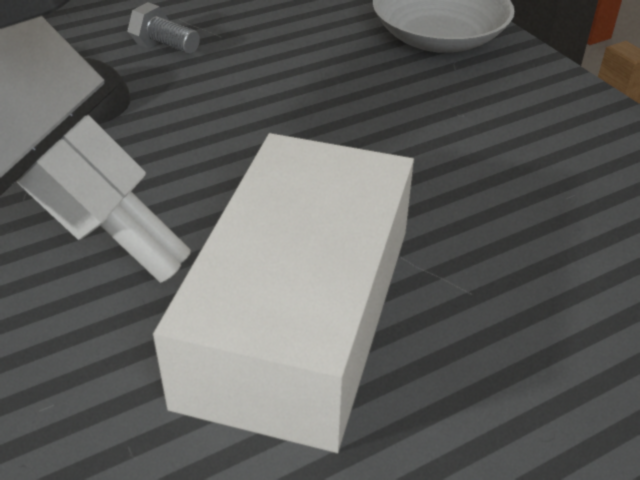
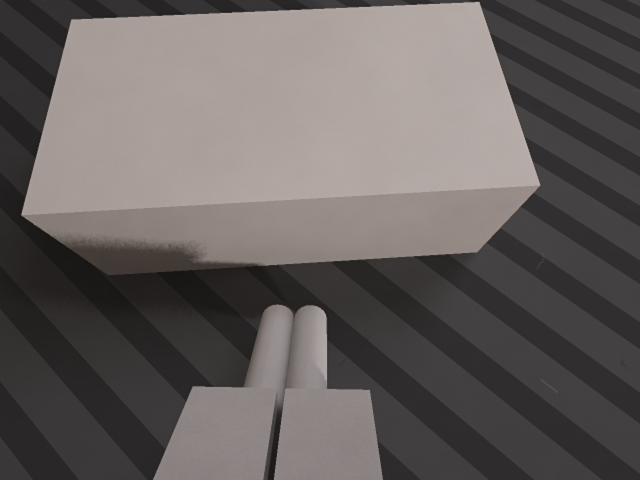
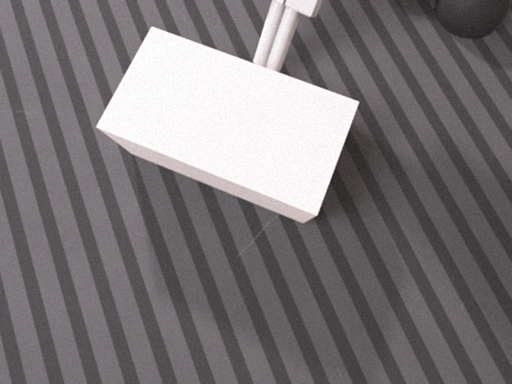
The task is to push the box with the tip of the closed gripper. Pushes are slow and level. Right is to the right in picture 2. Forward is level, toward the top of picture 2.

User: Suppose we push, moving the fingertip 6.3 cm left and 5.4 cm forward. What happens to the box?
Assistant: It slides, and turns clockwise by about 20° (seen from above).

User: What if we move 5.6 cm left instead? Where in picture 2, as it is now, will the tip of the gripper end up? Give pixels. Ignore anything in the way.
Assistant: [150, 322]

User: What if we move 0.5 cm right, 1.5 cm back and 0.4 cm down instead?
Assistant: [306, 362]

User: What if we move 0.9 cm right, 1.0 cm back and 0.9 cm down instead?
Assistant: [316, 353]

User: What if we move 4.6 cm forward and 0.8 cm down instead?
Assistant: [297, 226]

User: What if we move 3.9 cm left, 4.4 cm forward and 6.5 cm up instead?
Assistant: [152, 121]
